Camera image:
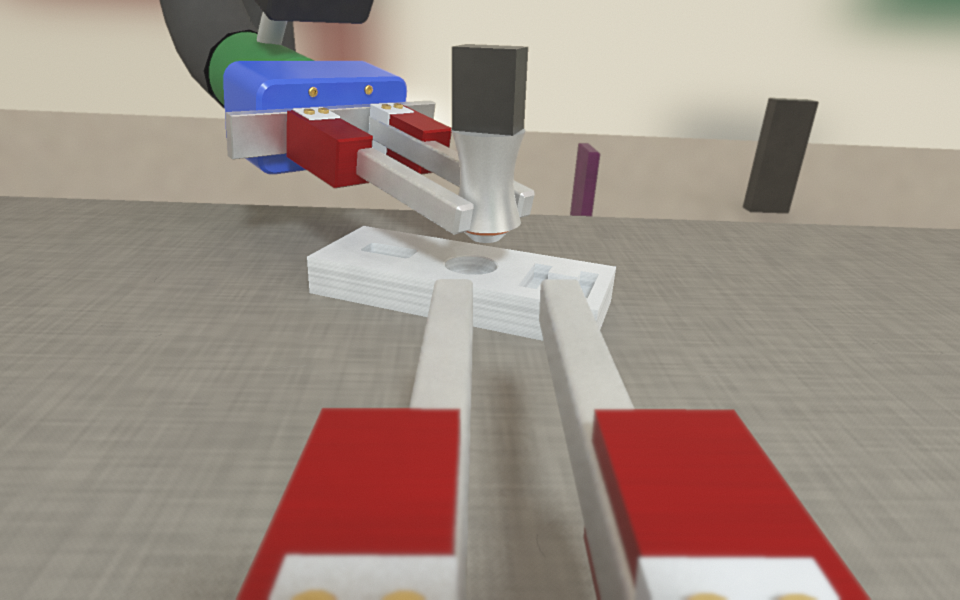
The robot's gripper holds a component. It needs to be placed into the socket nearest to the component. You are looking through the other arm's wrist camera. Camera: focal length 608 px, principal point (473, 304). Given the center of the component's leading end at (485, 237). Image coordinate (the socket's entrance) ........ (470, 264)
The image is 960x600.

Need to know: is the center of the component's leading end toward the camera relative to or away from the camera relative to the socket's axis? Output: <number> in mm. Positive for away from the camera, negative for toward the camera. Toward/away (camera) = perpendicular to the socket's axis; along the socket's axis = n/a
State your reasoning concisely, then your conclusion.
Tip at (485, 237), socket at (470, 264)
Gap along the axis ≈ 15.3 mm
Pushed straight in, it lands at (483, 269)
Its miss has a component of 4.5 px toward the camera
Scale that way ≈ 0.79 px/mm
Offset = 4.5 / 0.79 = 5.7 mm
Final answer: -5.7
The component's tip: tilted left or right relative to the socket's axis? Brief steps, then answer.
Tip at (485, 237)
50 mm back along its center line: (488, 122)
If it were straight, that would be at (492, 121)
The difference has a component of 3.7 px left
At about 2.44 px/mm, that's 3.7 / 2.44 = 1.5 mm
Its back end leans asin(1.5 / 50) = 2° that way, so its tip points right
Final answer: Right
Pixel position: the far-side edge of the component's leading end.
(485, 232)
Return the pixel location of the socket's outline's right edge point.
(496, 265)
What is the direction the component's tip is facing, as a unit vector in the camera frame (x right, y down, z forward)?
[-0.02, 0.89, 0.45]
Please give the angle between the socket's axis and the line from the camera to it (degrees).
69 degrees
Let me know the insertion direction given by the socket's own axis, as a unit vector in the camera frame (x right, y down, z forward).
[-0.05, 0.91, 0.42]
